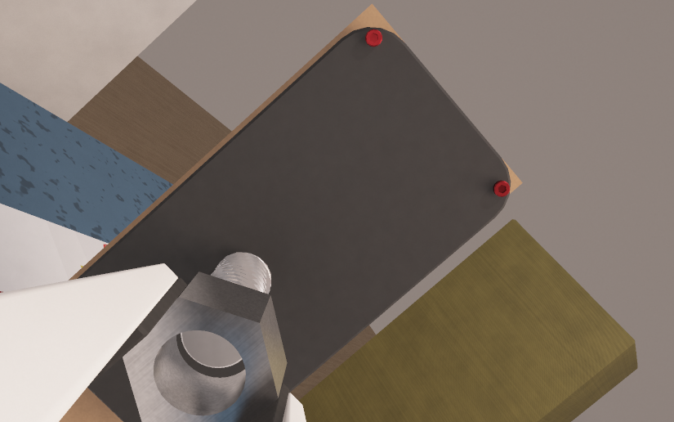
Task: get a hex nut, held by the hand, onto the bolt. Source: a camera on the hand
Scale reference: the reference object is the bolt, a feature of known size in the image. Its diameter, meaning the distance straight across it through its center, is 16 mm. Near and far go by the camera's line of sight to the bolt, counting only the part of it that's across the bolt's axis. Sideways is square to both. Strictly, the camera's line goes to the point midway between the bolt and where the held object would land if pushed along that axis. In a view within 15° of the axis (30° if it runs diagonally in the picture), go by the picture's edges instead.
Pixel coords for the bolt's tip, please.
(217, 334)

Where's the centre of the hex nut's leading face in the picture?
(217, 339)

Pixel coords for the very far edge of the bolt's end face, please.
(203, 364)

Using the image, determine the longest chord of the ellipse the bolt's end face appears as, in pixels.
70 px

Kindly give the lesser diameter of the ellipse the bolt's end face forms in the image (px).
65 px

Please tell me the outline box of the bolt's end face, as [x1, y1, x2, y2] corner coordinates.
[182, 301, 251, 366]

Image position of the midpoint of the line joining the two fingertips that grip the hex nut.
(212, 353)

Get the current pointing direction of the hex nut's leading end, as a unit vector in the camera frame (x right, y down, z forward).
[0.02, -0.20, 0.98]

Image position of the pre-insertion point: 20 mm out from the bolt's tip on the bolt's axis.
(196, 379)

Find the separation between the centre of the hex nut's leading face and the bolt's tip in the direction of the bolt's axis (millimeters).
4 mm

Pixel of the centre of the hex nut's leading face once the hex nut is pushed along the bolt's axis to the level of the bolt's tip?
(221, 331)

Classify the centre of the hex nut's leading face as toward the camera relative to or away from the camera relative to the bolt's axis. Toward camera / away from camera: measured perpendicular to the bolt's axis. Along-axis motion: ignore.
toward

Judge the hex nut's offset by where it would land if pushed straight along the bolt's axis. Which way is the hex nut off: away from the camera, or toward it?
toward

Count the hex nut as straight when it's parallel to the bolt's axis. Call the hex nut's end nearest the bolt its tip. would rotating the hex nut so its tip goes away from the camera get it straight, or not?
yes

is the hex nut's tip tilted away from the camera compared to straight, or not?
no

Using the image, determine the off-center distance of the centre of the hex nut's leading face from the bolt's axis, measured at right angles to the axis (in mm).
1 mm
